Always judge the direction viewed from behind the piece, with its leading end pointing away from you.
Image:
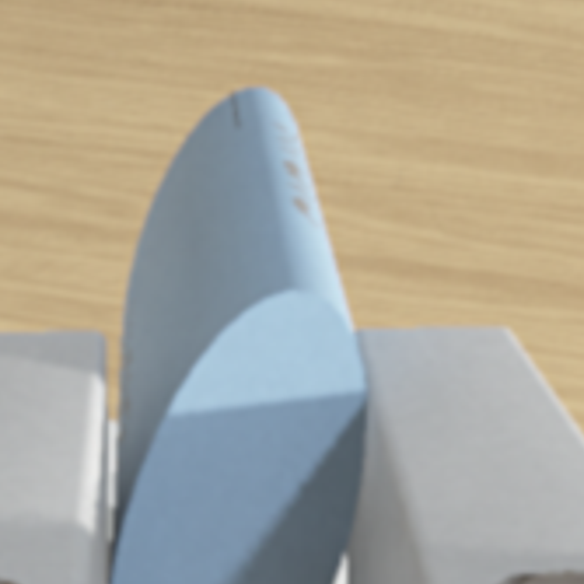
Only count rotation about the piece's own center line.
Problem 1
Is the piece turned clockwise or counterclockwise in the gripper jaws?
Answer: clockwise
